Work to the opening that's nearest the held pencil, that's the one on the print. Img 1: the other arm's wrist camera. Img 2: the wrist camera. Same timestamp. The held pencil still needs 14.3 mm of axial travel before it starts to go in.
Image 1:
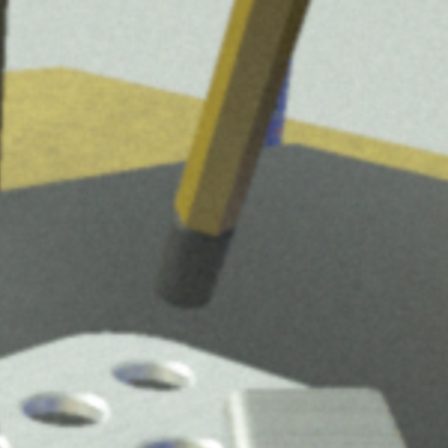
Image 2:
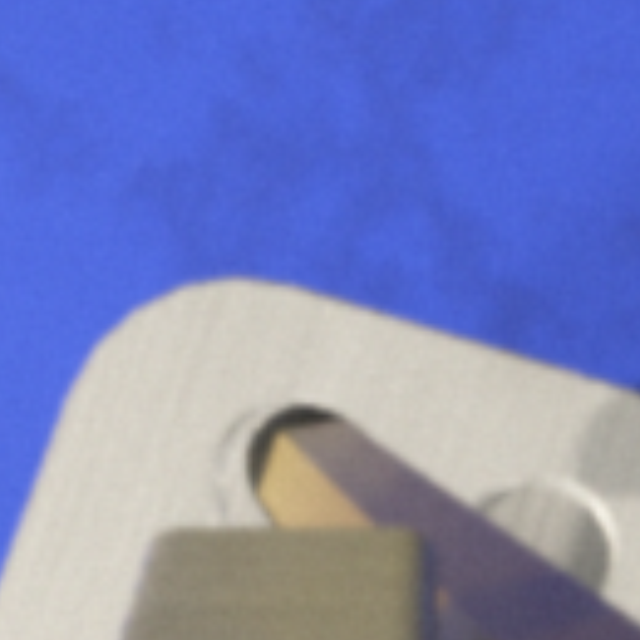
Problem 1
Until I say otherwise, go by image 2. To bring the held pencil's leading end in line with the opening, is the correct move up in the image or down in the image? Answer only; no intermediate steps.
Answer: Up
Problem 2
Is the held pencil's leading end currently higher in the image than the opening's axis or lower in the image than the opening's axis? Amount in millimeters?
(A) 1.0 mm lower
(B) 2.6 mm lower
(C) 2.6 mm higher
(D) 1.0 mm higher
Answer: B
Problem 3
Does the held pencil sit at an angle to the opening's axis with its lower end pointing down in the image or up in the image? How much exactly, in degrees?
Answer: Up, 18°
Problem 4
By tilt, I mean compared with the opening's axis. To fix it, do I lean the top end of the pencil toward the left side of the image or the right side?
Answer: Left side
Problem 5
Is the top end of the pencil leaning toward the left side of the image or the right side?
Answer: Right side
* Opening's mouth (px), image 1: (152, 374)
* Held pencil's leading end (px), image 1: (180, 293)
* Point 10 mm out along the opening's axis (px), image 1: (159, 312)
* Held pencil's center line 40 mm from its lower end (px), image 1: (257, 50)
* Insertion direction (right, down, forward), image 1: [-0.07, 0.90, 0.43]
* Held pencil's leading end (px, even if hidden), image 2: (305, 463)
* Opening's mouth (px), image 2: (289, 475)
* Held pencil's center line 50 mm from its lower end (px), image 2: (381, 541)
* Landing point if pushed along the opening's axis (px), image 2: (335, 506)
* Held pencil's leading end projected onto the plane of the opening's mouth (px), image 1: (171, 385)
